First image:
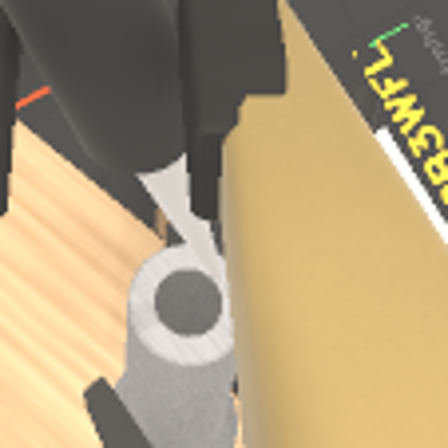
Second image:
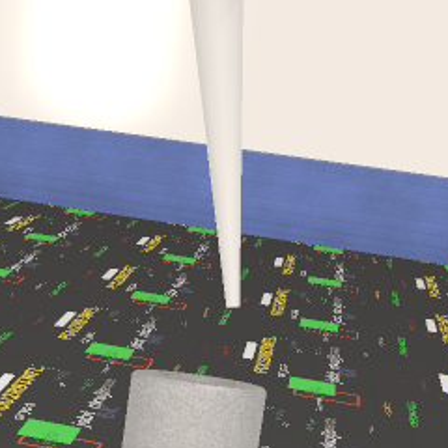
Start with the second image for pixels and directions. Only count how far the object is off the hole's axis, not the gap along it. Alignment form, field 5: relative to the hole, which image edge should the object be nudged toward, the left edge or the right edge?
Left edge
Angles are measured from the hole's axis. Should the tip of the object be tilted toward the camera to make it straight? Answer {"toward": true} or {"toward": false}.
{"toward": false}
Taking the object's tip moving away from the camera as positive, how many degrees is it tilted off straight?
-8°
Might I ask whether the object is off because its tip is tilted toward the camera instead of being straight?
Yes
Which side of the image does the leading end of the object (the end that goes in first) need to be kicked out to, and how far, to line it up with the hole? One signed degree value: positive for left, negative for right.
11°
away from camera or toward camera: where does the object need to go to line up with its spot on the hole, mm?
away from camera, 2 mm
